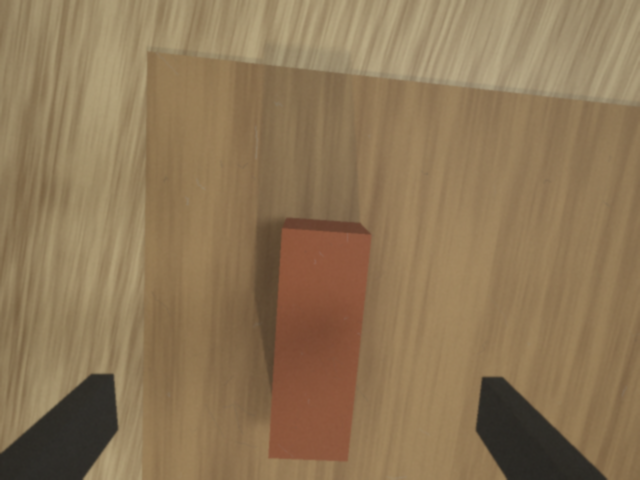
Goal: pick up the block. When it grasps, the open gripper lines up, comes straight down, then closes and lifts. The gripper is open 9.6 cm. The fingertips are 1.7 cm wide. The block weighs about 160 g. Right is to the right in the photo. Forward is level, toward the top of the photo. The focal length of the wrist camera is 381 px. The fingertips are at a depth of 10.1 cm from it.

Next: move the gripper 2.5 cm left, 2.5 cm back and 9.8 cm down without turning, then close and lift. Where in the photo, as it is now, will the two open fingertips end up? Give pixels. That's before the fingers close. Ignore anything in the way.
[163, 332] and [346, 334]

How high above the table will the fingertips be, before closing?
1.6 cm

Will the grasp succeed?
No.

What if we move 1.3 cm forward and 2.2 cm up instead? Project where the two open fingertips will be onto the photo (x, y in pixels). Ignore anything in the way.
[55, 412] and [530, 414]

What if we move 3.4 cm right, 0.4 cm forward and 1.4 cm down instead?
[253, 360] and [568, 363]

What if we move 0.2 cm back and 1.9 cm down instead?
[146, 370] and [452, 372]

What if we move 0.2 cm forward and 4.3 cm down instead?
[173, 327] and [428, 330]

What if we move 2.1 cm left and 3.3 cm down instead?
[100, 344] and [377, 347]

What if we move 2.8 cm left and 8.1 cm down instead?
[141, 297] and [346, 301]
